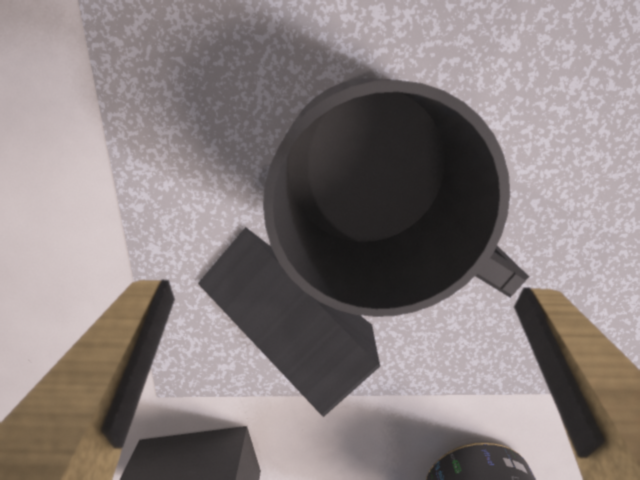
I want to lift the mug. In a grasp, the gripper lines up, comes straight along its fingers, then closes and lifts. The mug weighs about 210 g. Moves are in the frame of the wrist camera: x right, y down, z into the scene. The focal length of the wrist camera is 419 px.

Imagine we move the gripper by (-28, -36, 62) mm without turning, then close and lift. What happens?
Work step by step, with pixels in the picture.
Open fingertips: (158, 178) and (373, 183)
Their height above the table: 54 mm
Way in: clear.
The fingers overlap it by 23 mm from their tips.
Width at the pads: 3 mm
Once gripped, the pads press on it head-on.
Weight: about 210 g
Center of mass: (382, 187)
The pads can hold that.
Answer: It's held firmly, and lifts cleanly.
